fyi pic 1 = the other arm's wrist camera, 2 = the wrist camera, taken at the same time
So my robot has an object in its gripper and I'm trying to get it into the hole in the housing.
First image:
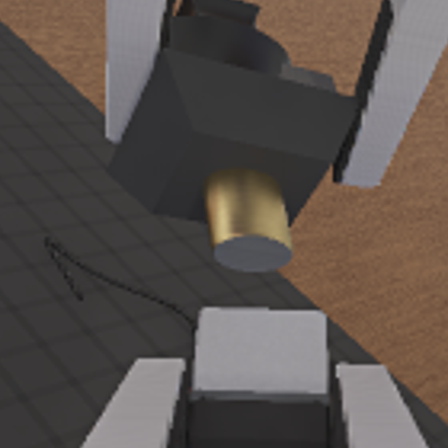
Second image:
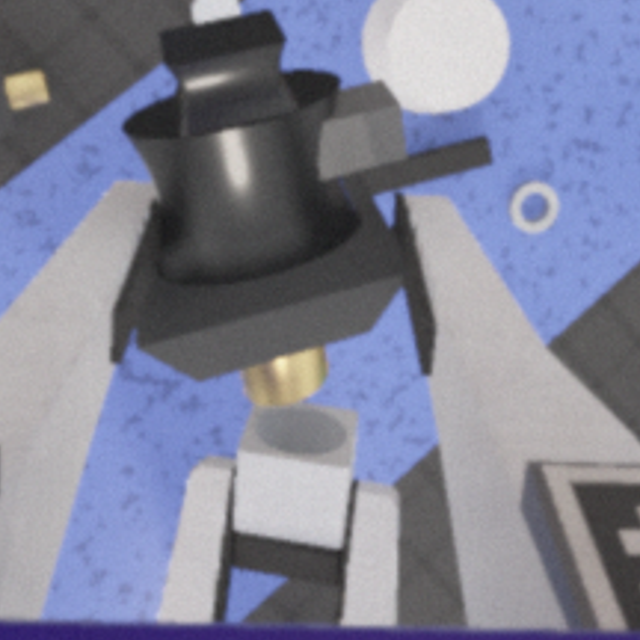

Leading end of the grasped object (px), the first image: (253, 254)
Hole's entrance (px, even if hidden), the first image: (261, 342)
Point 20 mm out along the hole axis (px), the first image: (264, 254)
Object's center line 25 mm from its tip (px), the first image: (234, 143)
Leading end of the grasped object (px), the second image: (287, 382)
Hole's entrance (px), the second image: (300, 430)
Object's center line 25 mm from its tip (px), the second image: (262, 253)
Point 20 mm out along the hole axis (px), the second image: (307, 324)
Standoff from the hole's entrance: 13.3 mm
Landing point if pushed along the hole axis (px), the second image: (282, 453)
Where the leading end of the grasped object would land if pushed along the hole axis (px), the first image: (250, 314)
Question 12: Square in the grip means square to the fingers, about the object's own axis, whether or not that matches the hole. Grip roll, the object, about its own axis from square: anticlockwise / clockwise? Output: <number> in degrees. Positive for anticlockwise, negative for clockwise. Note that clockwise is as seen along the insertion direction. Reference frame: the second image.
13
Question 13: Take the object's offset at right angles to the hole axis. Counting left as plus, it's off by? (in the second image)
2.7 mm
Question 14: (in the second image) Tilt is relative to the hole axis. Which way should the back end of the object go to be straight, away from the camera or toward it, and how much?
Away from the camera, 9 degrees.
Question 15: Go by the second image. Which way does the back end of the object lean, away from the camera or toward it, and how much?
Toward the camera, 9 degrees.
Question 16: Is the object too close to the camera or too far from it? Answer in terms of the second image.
Too close
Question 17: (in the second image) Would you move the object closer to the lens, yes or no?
No
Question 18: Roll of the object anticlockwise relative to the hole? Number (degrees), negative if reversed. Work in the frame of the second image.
22
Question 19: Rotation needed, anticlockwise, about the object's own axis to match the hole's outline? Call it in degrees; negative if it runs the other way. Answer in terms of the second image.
-22
